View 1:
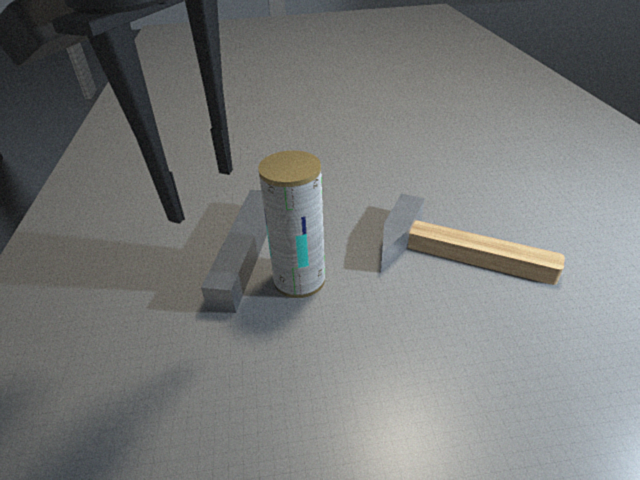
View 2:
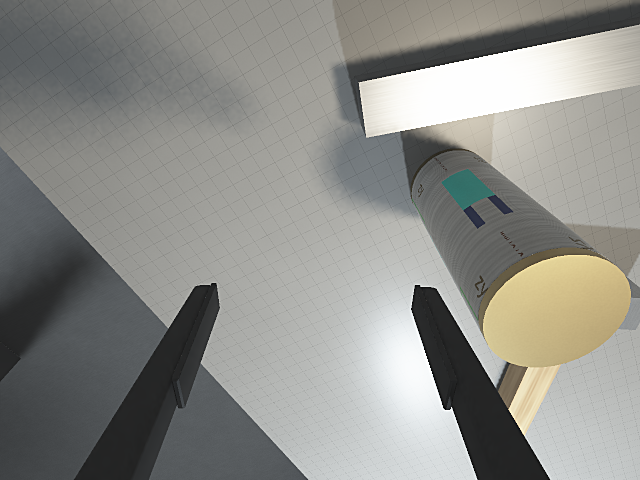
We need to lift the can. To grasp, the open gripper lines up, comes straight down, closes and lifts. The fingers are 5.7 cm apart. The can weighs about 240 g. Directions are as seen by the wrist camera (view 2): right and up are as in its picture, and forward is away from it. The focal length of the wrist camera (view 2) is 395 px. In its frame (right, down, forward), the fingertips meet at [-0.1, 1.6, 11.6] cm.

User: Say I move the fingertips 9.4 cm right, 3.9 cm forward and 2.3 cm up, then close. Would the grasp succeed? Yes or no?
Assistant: No

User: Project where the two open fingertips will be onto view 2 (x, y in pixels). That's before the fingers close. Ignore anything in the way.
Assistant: [484, 223] and [628, 224]

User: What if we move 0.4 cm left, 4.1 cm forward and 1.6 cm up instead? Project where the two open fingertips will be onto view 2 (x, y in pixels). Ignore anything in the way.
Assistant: [236, 240] and [379, 241]

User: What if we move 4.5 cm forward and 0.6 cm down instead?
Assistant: [246, 295] and [386, 296]

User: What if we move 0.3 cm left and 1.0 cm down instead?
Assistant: [208, 330] and [402, 331]

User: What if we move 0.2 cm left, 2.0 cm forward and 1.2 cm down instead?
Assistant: [227, 323] and [393, 324]

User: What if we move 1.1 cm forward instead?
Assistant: [227, 290] and [404, 292]

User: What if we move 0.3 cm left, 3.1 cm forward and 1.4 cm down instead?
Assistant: [231, 321] and [384, 322]

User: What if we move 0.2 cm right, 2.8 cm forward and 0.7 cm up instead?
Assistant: [244, 264] and [401, 266]

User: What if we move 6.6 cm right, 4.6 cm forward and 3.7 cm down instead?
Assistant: [409, 370] and [547, 371]
